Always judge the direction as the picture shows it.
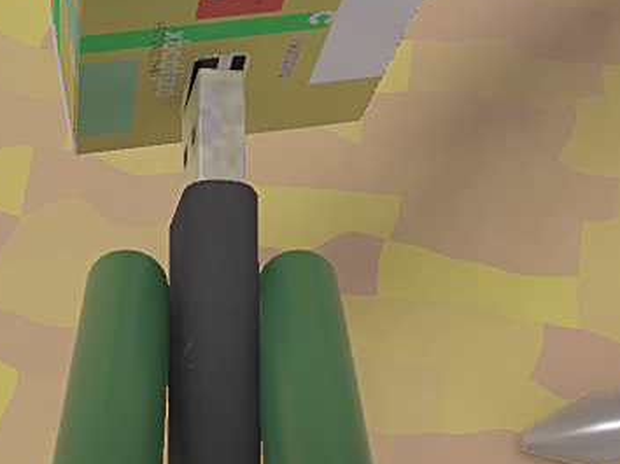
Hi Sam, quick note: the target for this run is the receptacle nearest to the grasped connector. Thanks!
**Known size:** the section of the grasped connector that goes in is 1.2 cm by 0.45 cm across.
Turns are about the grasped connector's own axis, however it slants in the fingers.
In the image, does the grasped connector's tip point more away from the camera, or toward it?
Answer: Away

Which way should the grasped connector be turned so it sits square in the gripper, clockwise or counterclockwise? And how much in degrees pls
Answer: 9° counterclockwise
